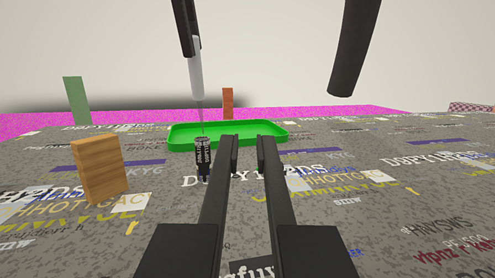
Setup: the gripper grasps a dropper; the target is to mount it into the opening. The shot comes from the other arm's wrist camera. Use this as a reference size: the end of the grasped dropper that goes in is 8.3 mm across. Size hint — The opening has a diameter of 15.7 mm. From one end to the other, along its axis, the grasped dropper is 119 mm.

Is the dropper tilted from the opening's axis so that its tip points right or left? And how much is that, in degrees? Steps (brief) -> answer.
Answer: Tip at [203, 133]
50 mm back along its center line: [199, 99]
If it were straight, that would be at [200, 96]
The difference has a component of 1.9 px left
At about 0.84 px/mm, that's 1.9 / 0.84 = 2.3 mm
Its top leans asin(2.3 / 50) = 3° that way, so its tip points right
Answer: Right, 3°

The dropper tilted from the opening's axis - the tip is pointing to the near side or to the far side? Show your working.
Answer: If it were straight, the dropper would be seen about 73° from end-on
It's seen about 55° from end-on
Its top leans 73 - 55 = 18° to the near side, so its tip points to the far side
Answer: Far side
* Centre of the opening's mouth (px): [202, 138]
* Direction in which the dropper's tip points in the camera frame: [-0.04, 0.80, 0.59]
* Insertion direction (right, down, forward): [-0.01, 0.95, 0.31]
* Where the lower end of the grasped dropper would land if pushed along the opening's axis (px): [203, 136]
